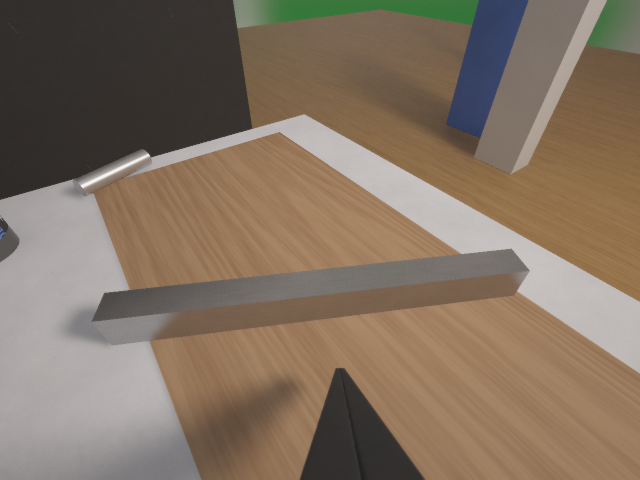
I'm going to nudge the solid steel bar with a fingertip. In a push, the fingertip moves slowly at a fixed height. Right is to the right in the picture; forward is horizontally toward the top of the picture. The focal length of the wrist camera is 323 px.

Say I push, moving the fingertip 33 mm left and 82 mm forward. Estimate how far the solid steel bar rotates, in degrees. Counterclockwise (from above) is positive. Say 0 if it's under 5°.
-15
